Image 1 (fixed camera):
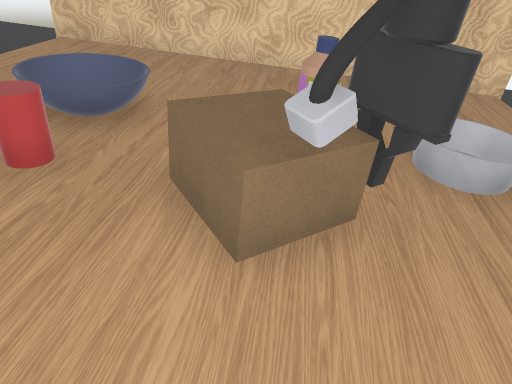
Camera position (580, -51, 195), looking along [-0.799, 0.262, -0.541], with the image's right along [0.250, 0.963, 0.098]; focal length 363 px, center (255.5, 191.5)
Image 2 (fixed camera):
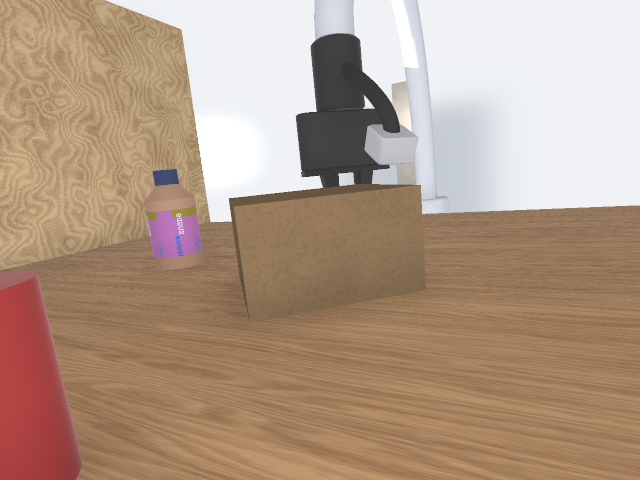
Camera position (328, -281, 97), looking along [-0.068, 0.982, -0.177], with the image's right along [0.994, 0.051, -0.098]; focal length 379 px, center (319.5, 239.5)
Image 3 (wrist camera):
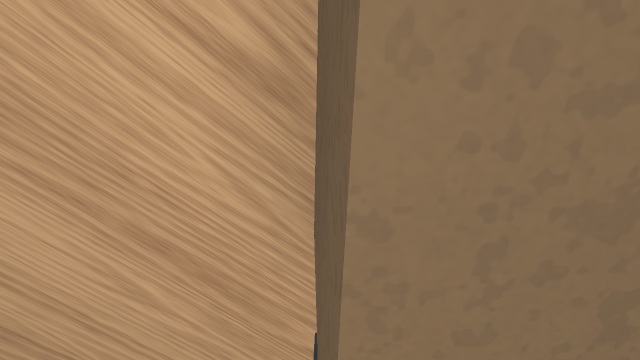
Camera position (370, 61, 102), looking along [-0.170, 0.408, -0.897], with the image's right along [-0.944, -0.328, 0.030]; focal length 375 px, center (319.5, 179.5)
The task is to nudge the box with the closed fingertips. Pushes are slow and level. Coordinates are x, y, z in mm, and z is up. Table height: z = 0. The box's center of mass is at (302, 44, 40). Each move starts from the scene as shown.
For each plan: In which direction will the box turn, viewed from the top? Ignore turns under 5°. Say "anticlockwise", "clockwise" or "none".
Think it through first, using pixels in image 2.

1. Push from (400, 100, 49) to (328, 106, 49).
Center of mass: (315, 238)
Path: (415, 212) to (344, 217)
Looking along the push, its line passes 64 mm right of the center of mass.
Pushing on the right turns it counterclockwise.
Answer: anticlockwise

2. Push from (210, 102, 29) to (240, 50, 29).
Center of mass: (315, 238)
Path: (233, 246) to (250, 255)
Looking along the push, its line passes 50 mm right of the center of mass.
Pushing on the right turns it counterclockwise.
Answer: anticlockwise
